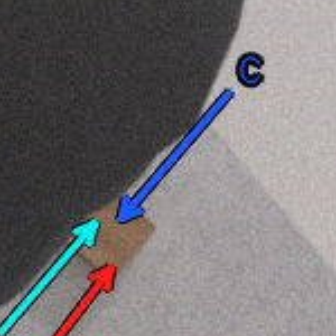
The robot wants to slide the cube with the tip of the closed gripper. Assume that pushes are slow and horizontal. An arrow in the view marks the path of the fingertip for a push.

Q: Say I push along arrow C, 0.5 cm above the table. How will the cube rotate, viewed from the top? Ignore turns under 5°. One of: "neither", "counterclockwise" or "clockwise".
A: neither
